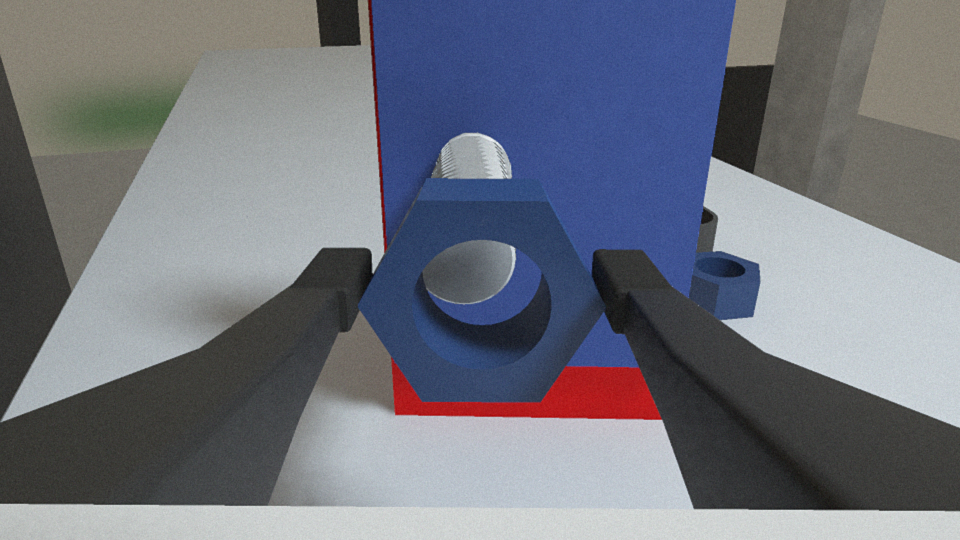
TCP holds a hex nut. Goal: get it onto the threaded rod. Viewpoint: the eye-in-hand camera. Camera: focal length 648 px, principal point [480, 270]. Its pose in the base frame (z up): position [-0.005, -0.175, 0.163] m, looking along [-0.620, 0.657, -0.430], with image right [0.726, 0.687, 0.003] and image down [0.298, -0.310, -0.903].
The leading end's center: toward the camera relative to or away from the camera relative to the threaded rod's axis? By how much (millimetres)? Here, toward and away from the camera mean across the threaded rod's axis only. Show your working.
Leading end at [482, 270], threaded rod at [463, 259]
Gap along the axis ≈ 8.3 mm
Pushed straight on, it lands at [482, 253]
Its miss has a component of 7.6 px toward the camera
Scale that way ≈ 4.14 px/mm
Offset = 7.6 / 4.14 = 1.8 mm
So: Toward, 1.8 mm

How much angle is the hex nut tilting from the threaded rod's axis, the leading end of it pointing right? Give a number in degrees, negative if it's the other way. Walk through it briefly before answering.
Leading end at [482, 270]
20 mm back along its center line: [481, 306]
If it were straight, that would be at [479, 317]
The difference has a component of 1.0 px right
At about 5.58 px/mm, that's 1.0 / 5.58 = 0.2 mm
Its tail end leans asin(0.2 / 20) = 1° that way, so its leading end points left
So: -1

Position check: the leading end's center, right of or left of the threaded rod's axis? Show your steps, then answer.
Leading end at [482, 270], threaded rod at [463, 259]
Gap along the axis ≈ 8.3 mm
Pushed straight on, it lands at [482, 253]
Its miss has a component of 19.2 px right
Scale that way ≈ 4.55 px/mm
Offset = 19.2 / 4.55 = 4.2 mm
So: Right

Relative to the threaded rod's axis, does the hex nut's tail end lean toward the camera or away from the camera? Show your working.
If it were straight, the hex nut would be seen about 25° from end-on
It's seen about 19° from end-on
Its tail end leans 25 - 19 = 6° toward the camera, so its leading end points away from the camera
So: Toward

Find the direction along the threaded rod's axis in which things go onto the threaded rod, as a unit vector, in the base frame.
[-0.67, 0.74, 0.00]

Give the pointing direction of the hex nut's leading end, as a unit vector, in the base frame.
[-0.68, 0.73, -0.12]

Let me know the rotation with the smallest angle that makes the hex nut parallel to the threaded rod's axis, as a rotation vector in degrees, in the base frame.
[5, 4, -1]
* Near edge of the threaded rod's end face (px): [466, 213]
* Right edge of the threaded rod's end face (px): [512, 263]
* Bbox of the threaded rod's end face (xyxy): [414, 213, 512, 302]
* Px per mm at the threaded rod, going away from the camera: 4.1
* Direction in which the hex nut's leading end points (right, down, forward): [0.01, -0.32, 0.95]
